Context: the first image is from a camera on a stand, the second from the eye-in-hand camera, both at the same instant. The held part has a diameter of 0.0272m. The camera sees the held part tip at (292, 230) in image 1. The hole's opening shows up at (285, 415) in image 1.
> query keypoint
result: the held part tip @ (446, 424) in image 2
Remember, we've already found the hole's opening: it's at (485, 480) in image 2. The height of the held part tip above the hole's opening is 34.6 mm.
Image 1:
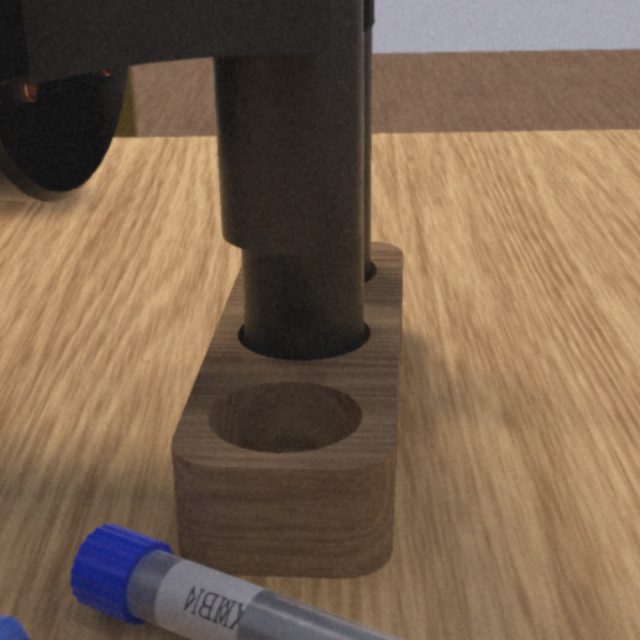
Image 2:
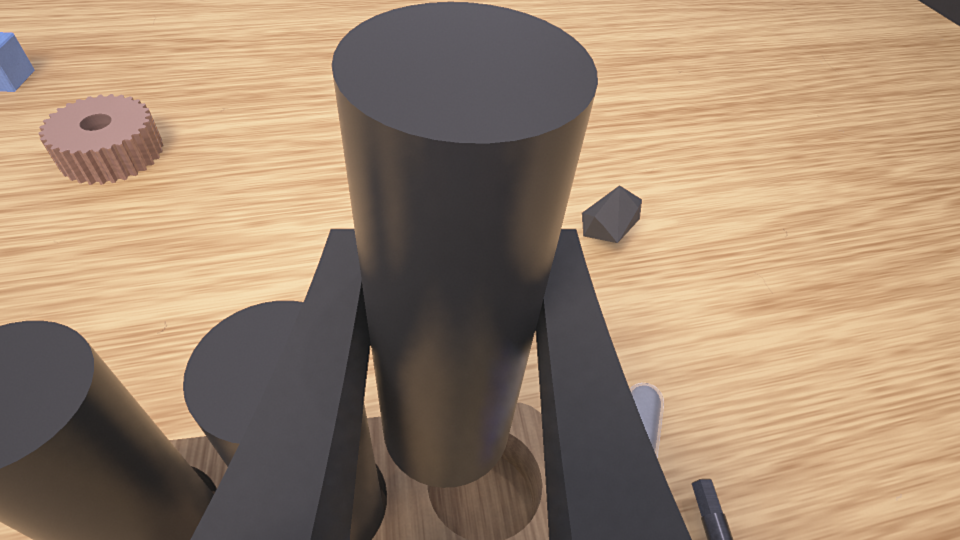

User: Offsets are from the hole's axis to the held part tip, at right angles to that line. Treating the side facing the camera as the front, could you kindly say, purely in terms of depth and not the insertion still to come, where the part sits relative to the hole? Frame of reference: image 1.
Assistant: Behind it
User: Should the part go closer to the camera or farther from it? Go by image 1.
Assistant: Closer
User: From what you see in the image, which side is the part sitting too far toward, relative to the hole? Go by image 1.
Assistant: The right
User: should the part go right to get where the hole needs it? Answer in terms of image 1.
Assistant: no
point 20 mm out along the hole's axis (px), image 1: (282, 322)
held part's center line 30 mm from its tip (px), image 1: (288, 74)
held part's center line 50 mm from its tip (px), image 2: (454, 277)
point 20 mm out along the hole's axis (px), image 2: (491, 450)
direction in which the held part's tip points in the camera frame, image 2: [-0.06, 0.65, 0.76]
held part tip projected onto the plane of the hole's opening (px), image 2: (443, 482)
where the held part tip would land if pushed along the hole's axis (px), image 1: (295, 390)
